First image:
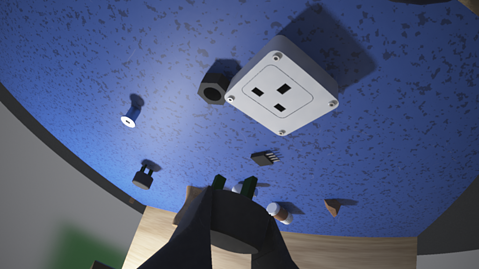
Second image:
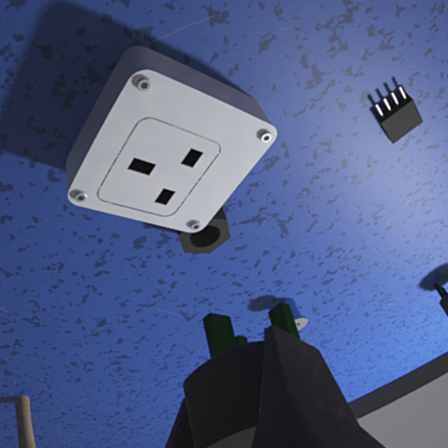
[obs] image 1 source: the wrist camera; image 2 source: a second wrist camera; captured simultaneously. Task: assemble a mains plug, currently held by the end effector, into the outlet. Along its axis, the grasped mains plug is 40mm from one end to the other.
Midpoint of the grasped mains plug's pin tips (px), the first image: [243, 181]
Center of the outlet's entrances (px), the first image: [277, 94]
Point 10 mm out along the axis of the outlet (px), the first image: [274, 103]
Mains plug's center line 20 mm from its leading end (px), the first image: [234, 210]
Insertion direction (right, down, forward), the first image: [0.26, -0.79, 0.56]
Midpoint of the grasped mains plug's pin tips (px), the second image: [234, 319]
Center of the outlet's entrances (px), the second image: [158, 171]
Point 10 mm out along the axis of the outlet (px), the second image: [162, 188]
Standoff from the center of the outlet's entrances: 68 mm
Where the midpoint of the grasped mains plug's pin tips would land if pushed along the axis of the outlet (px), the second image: [184, 181]
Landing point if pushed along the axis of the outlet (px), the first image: [265, 101]
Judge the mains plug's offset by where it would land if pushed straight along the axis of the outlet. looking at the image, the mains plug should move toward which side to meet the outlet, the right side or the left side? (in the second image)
the left side
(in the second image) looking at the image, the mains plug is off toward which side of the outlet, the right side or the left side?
the right side
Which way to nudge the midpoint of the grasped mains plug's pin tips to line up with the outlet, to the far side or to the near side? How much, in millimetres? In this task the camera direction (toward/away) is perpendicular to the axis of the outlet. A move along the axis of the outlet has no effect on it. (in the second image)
10 mm to the near side
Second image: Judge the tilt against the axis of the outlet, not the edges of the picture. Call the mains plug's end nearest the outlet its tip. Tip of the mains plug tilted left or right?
Right
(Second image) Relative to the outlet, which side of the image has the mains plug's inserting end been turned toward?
Right
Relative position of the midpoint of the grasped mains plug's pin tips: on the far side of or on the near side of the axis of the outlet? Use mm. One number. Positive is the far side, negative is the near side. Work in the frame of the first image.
11
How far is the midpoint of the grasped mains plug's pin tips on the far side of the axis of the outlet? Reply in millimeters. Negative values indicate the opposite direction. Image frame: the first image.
11
